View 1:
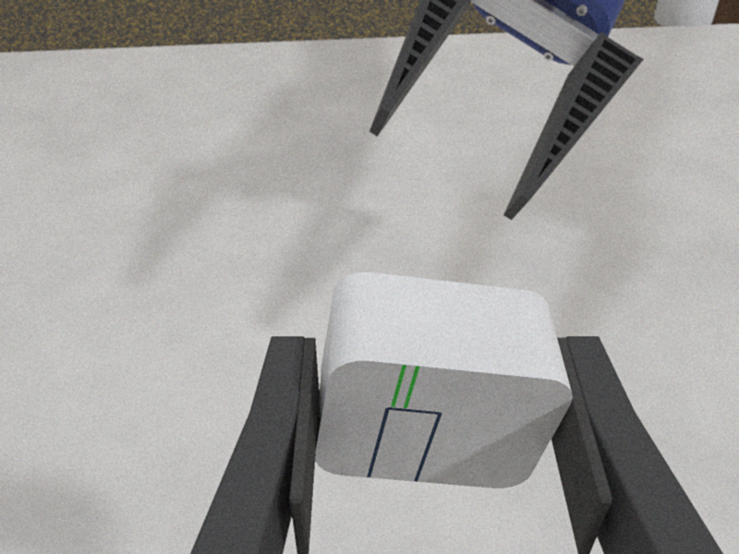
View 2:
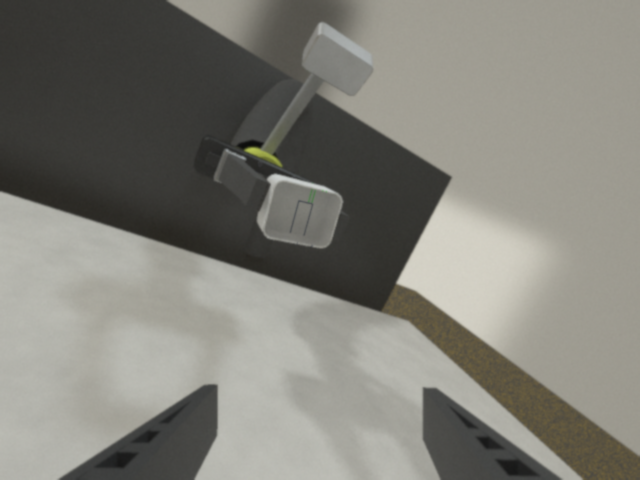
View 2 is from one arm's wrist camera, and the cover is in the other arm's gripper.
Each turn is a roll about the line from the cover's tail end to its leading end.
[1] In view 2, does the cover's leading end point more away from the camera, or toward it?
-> Toward
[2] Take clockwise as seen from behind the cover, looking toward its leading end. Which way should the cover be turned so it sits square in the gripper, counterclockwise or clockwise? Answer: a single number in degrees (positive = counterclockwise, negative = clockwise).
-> 9
